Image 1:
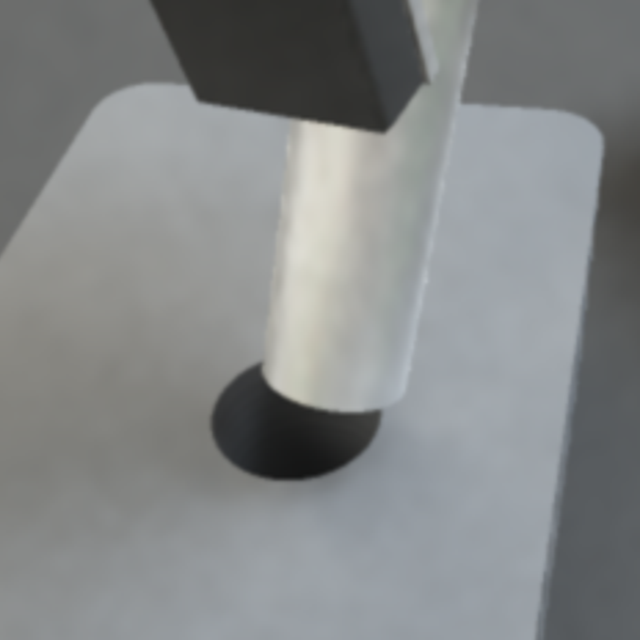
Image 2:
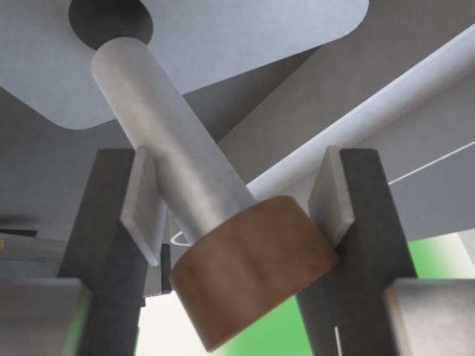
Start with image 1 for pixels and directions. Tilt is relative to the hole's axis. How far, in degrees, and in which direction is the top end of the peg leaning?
14.7° to the right
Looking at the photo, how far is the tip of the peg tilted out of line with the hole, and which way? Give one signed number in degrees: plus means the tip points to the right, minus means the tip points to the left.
-14.7°
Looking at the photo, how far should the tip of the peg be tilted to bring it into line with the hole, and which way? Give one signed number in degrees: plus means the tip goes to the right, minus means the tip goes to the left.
14.7°
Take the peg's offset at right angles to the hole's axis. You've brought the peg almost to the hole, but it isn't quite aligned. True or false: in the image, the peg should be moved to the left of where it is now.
True
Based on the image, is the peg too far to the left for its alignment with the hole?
No
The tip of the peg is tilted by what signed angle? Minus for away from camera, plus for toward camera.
+17.8°
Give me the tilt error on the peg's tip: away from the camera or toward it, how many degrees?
Toward the camera, 17.8°
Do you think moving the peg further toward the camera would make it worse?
Yes
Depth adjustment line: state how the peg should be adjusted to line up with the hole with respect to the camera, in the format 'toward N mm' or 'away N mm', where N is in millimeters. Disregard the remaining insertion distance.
away 3 mm
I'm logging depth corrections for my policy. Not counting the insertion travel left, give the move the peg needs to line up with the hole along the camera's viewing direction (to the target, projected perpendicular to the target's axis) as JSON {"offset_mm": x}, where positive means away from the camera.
{"offset_mm": 3}
